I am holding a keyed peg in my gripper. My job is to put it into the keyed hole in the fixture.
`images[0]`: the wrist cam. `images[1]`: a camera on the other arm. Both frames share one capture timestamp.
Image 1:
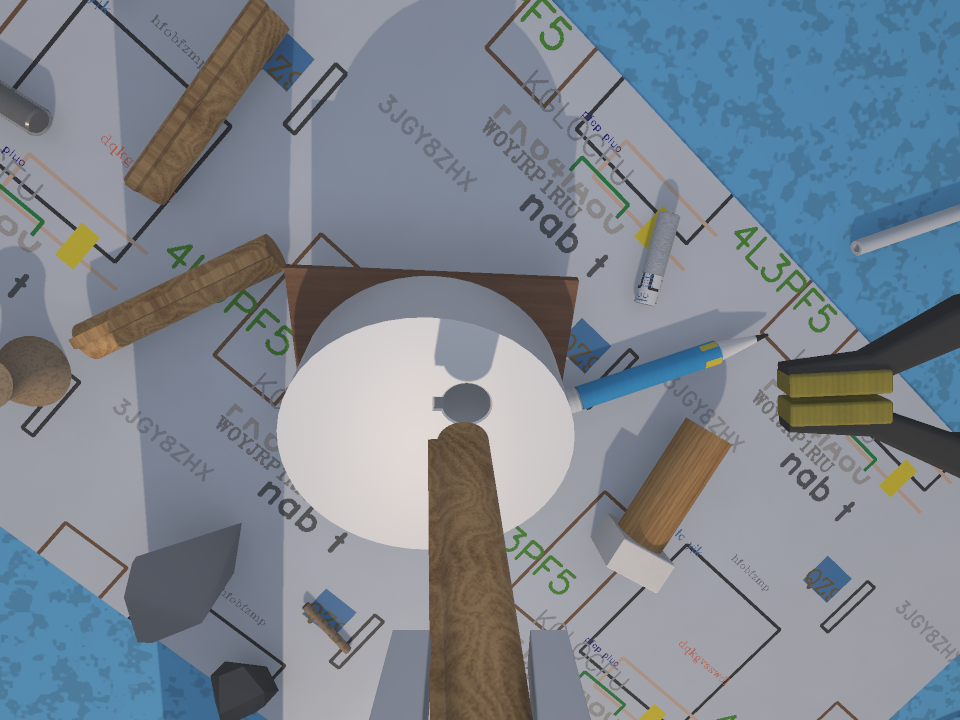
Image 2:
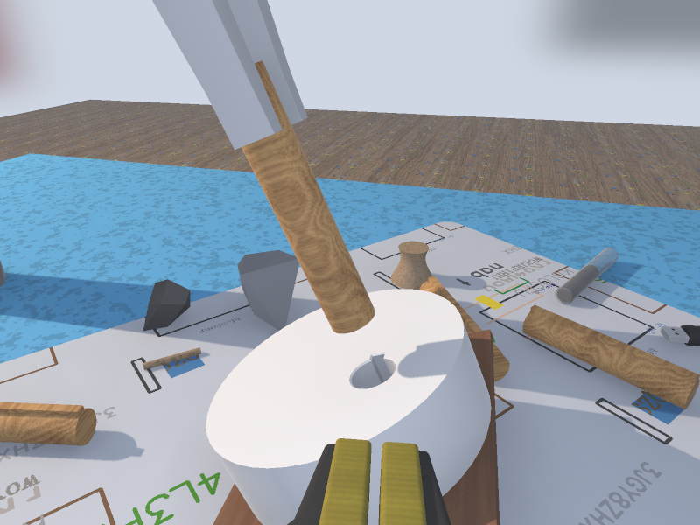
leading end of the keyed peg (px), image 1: (462, 442)
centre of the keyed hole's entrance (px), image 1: (466, 404)
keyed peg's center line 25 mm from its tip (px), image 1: (467, 495)
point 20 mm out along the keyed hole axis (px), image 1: (467, 438)
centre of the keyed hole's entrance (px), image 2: (372, 372)
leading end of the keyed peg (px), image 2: (353, 319)
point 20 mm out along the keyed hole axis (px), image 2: (353, 330)
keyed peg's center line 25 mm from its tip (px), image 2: (327, 263)
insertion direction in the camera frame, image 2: [0.38, 0.87, 0.33]
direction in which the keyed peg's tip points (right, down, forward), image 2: [0.38, 0.85, 0.37]
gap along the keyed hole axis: 24 mm
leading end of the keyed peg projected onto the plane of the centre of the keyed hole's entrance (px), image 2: (375, 369)
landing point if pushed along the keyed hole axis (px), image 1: (462, 402)

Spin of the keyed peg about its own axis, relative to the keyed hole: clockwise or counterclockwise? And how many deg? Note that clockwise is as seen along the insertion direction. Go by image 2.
4° counterclockwise

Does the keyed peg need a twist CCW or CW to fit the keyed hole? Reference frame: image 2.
It needs a 4° twist CW.

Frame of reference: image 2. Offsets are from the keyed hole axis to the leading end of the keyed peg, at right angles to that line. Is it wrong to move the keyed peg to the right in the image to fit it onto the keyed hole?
Yes

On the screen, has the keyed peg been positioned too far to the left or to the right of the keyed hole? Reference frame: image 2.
It has been positioned too far to the right.

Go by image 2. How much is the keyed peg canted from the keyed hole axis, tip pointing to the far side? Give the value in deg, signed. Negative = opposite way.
3

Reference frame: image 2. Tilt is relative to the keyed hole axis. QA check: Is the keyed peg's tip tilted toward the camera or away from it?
The tip is tilted 3° away from the camera.

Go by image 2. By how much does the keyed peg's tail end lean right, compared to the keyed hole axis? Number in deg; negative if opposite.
-1
